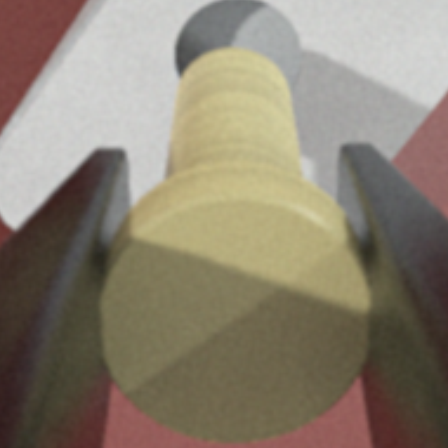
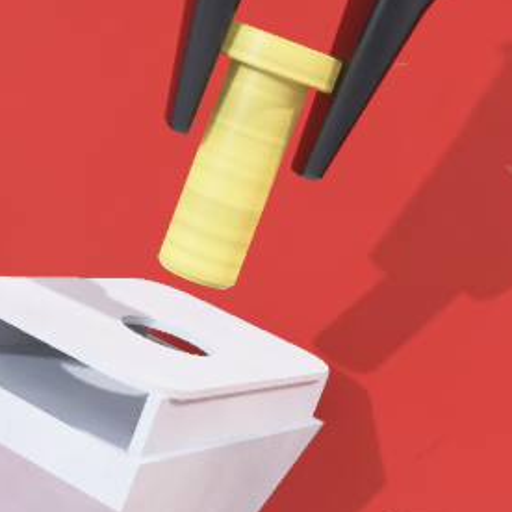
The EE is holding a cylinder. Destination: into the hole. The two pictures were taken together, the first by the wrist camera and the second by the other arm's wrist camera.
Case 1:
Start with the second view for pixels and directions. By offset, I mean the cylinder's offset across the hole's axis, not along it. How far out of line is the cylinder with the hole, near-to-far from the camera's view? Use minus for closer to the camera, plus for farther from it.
+1 mm
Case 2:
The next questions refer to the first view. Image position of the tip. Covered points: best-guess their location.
(232,98)
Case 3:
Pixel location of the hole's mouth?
(238,58)
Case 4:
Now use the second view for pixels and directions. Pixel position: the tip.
(194,275)
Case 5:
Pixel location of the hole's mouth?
(168,335)
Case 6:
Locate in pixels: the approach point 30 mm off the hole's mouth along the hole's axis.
(212,218)
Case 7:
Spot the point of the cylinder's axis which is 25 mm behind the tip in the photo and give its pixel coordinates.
(231,177)
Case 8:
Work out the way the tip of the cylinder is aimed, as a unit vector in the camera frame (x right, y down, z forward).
[-0.35, 0.93, 0.13]
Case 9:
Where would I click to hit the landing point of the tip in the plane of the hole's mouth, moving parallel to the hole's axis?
(171,335)
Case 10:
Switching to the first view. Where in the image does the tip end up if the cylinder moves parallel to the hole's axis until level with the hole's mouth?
(232,65)
